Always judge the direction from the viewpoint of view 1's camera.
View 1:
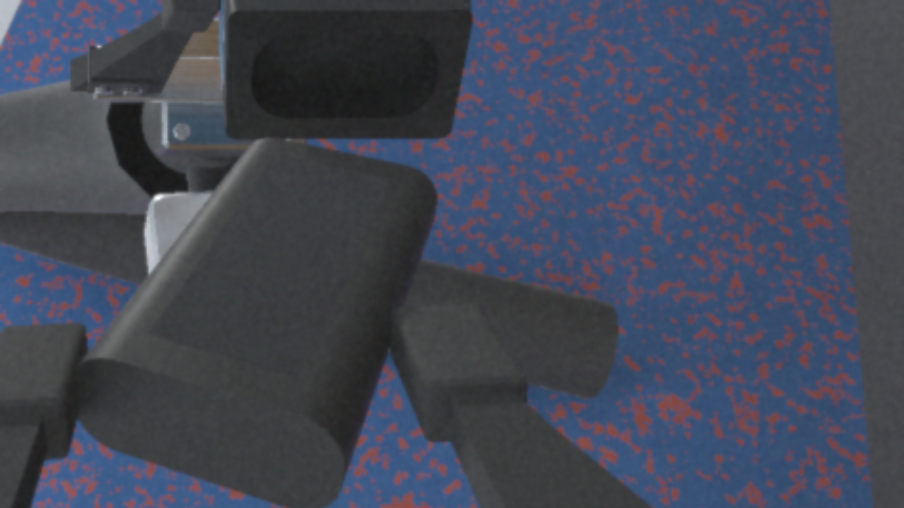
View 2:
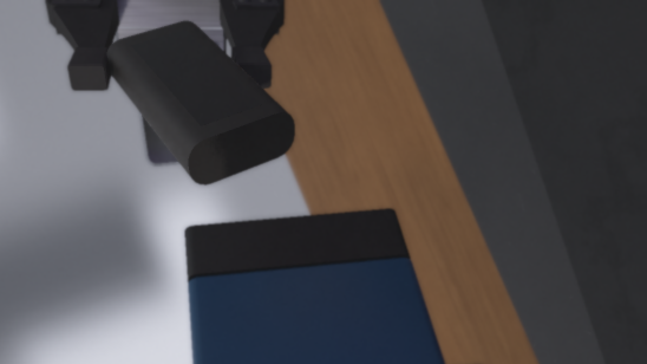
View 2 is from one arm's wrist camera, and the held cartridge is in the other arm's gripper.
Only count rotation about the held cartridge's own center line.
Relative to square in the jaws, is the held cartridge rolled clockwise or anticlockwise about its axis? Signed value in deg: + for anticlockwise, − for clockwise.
-5
